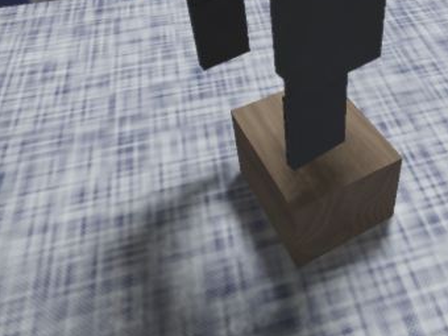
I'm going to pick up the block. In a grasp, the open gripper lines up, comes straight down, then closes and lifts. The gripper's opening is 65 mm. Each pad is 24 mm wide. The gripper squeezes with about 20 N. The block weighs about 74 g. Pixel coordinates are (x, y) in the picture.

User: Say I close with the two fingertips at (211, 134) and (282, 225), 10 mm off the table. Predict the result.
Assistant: A finger hits the block on the way in.
